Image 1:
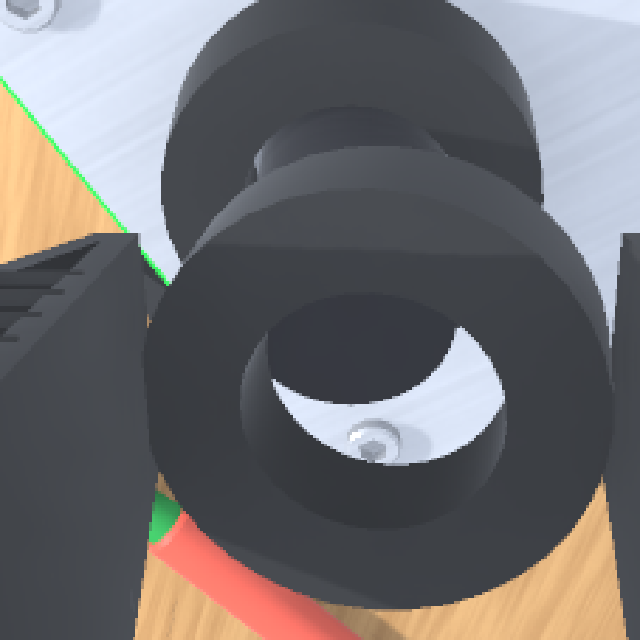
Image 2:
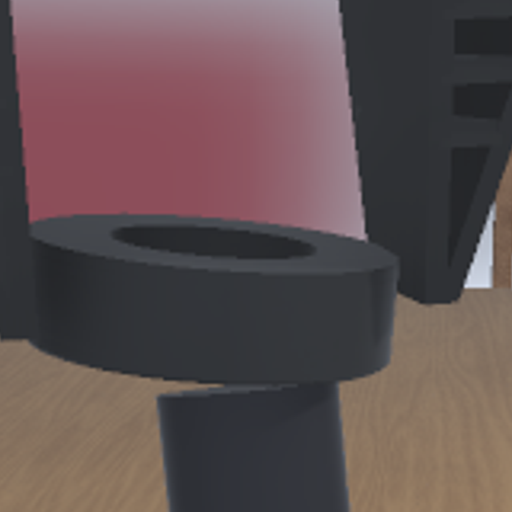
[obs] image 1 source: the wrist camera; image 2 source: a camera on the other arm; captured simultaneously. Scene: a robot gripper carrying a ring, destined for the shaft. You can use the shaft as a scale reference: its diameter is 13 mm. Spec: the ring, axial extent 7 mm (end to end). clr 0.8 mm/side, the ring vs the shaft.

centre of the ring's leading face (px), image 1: (388,357)
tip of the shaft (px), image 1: (348,321)
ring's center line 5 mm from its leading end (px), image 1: (377,395)
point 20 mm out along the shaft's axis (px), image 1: (341,556)
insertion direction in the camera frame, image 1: [0.00, -0.65, 0.76]
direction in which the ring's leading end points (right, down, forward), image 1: [0.12, -0.48, 0.87]
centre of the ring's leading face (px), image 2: (208,347)
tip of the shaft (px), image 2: (247,387)
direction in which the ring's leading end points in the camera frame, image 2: [-0.09, 0.94, 0.32]
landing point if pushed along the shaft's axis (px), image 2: (213,390)
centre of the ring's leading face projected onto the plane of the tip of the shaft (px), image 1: (388,326)
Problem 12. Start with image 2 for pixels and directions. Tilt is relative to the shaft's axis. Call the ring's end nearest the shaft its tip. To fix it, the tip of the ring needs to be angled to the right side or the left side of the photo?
It needs to be angled to the right side.
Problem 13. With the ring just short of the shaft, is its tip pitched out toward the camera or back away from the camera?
Back away from the camera
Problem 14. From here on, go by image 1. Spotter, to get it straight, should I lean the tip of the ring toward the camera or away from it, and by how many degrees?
Toward the camera, 11°
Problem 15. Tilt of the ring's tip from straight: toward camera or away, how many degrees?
Away, 11°
